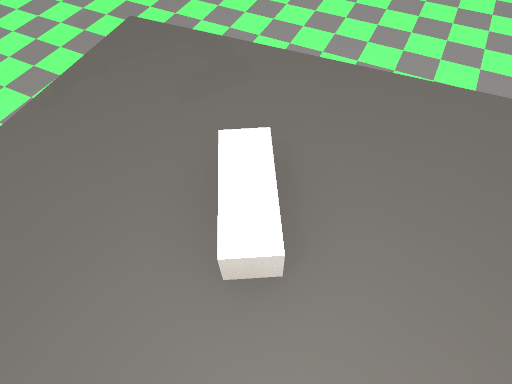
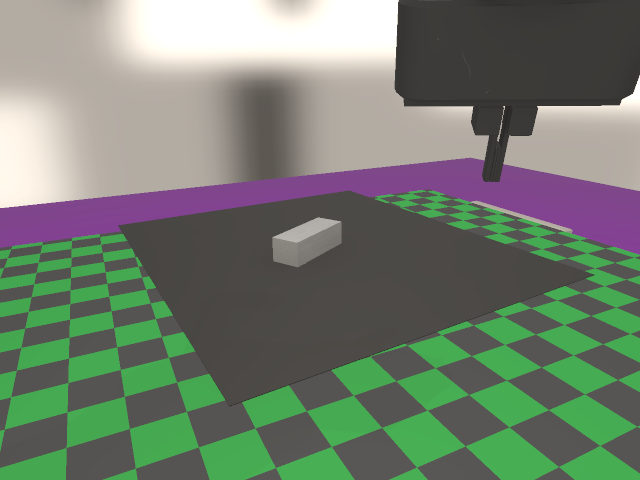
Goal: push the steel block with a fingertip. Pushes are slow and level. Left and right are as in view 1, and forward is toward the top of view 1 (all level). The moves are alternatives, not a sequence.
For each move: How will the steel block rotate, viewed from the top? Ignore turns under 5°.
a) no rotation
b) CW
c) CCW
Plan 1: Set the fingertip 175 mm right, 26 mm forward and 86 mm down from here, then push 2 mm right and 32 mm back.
a
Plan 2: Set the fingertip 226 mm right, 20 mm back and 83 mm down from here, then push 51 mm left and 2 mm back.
c
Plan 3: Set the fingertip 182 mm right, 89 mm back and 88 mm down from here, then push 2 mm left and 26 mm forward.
a
